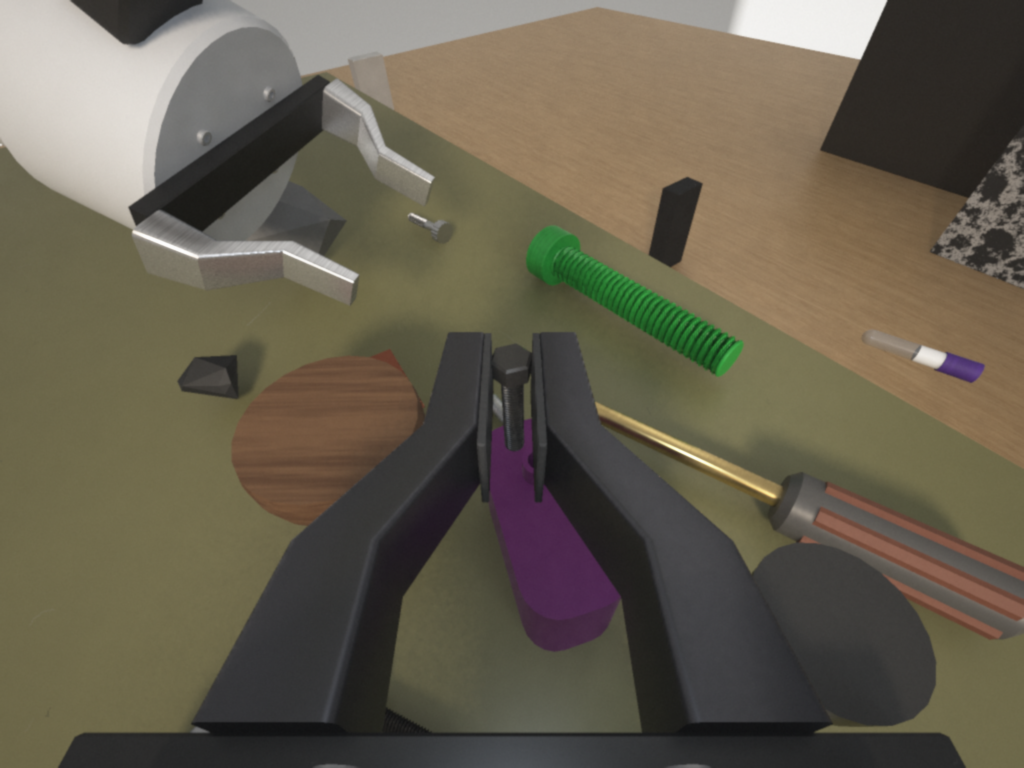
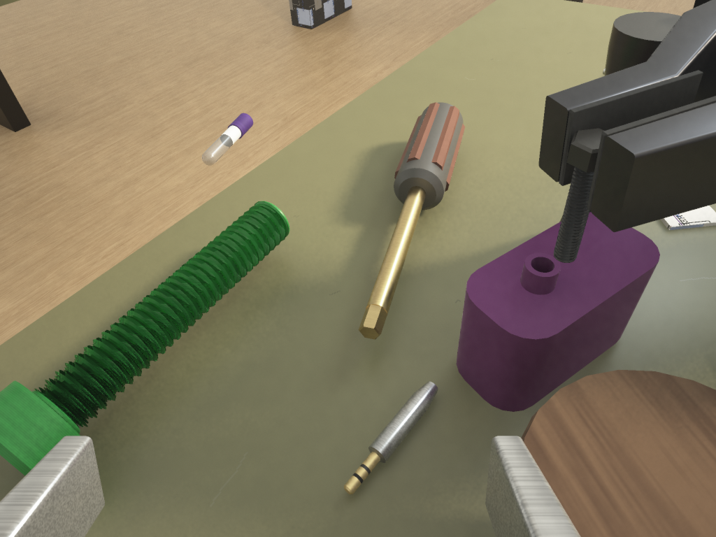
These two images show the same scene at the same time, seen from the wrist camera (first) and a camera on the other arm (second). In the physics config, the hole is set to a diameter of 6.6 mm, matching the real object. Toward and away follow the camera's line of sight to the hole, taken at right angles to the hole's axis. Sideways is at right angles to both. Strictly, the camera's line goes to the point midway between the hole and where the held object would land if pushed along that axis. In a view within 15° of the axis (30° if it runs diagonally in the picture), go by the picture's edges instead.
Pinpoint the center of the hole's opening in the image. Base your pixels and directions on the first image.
(538, 459)

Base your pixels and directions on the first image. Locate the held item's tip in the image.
(514, 443)

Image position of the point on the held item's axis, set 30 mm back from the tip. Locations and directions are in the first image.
(511, 372)

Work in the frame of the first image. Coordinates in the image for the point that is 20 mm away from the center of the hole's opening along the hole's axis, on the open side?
(538, 421)

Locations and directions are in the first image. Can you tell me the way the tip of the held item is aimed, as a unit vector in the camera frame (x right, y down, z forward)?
[0.03, 0.68, 0.73]

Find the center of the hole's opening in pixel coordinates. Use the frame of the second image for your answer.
(542, 264)

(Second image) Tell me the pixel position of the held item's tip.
(564, 256)

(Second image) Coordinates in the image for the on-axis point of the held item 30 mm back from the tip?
(590, 160)

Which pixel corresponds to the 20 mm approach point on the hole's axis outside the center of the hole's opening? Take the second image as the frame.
(557, 210)

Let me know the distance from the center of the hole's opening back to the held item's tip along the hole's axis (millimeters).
9.6 mm

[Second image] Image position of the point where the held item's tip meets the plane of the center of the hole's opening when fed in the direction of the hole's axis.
(556, 280)

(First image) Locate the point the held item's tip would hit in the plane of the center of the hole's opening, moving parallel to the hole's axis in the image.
(515, 460)

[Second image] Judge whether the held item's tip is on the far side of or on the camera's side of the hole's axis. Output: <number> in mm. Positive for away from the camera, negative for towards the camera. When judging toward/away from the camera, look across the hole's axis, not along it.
-5.0

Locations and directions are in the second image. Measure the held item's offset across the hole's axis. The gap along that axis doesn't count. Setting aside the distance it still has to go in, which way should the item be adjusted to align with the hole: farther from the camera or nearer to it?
Farther

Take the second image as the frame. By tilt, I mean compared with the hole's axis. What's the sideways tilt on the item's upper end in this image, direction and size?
Left, 2°

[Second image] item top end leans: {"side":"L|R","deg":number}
{"side":"L","deg":2}

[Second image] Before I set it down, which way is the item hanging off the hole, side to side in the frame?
Right

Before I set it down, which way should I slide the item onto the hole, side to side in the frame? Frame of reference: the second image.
Left
